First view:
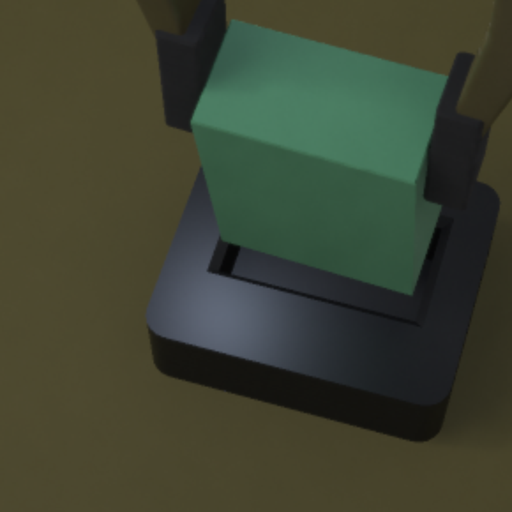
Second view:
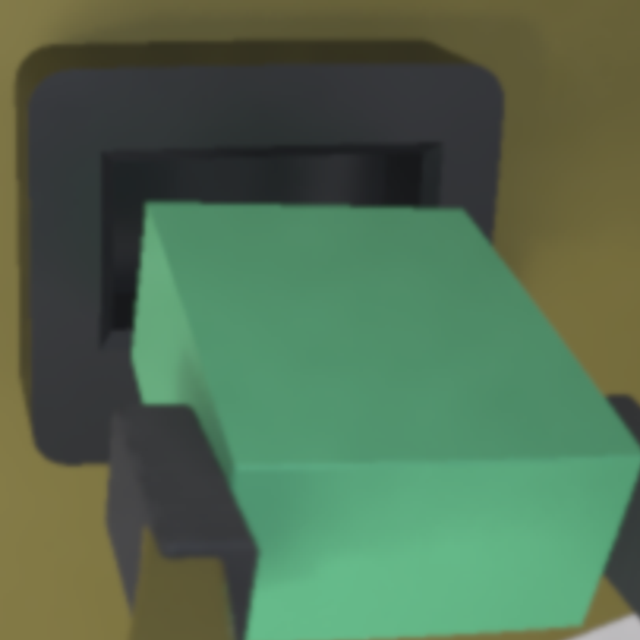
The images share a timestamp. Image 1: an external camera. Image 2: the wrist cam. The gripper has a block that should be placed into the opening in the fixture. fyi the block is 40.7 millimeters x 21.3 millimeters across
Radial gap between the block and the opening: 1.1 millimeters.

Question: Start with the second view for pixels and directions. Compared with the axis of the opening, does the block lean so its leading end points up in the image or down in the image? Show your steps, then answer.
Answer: Leading end at (298, 282)
50 mm back along its center line: (418, 536)
If it were straight, that would be at (444, 468)
The difference has a component of 71.5 px down in the image
At about 9.56 px/mm, that's 71.5 / 9.56 = 7.5 mm
Its tail end leans asin(7.5 / 50) = 9° that way, so its leading end points up in the image
Final answer: up
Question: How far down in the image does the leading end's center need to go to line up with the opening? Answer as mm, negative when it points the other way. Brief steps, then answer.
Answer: Leading end at (298, 282), opening at (274, 246)
Gap along the axis ≈ 11.0 mm
Pushed straight in, it lands at (275, 254)
Its miss has a component of 7.8 px down in the image
Scale that way ≈ 7.21 px/mm
Offset = 7.8 / 7.21 = 1.1 mm
Final answer: -1.1
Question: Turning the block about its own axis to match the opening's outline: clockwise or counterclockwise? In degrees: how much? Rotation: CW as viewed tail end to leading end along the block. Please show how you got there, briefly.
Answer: Across its leading end, its midline runs from (139, 280) to (446, 284)
Matched to the opening, that would run from (138, 287) to (448, 277)
So it's rolled about 3° clockwise
Final answer: 3 degrees counterclockwise
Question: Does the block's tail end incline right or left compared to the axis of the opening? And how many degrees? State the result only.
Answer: 1 degree left
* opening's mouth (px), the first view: (331, 244)
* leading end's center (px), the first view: (332, 222)
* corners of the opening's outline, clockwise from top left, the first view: (250, 176), (442, 223), (415, 317), (218, 266)
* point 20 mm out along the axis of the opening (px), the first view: (334, 193)
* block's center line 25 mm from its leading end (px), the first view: (327, 169)
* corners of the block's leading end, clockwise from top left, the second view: (146, 202), (462, 209), (431, 355), (131, 355)
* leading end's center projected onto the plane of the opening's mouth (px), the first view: (331, 249)
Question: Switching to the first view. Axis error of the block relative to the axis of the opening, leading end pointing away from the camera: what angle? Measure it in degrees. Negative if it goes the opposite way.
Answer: 8
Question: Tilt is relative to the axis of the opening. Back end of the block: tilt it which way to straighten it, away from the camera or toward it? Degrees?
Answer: Away from the camera, 8°
